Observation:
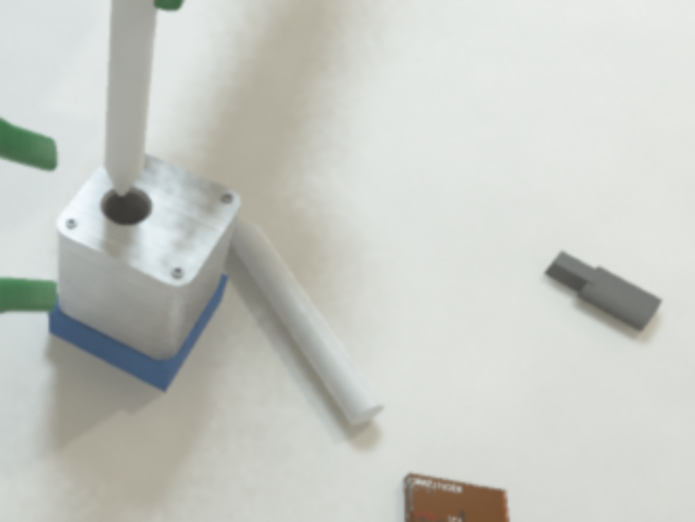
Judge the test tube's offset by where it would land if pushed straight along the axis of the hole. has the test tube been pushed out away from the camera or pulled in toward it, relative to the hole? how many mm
pushed out away from the camera, 6.0 mm
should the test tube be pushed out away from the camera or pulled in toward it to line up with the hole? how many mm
pulled in toward the camera, 6.0 mm
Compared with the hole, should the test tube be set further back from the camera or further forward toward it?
Further forward
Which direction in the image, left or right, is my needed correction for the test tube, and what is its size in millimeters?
Right, 2.2 mm
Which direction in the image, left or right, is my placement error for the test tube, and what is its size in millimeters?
Left, 2.2 mm
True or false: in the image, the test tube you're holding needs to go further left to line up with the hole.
False
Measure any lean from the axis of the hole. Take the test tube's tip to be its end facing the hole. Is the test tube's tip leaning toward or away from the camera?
It's leaning toward the camera.
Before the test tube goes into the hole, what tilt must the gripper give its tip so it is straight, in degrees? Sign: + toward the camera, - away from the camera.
-7°
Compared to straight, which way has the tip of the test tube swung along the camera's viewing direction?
Toward the camera
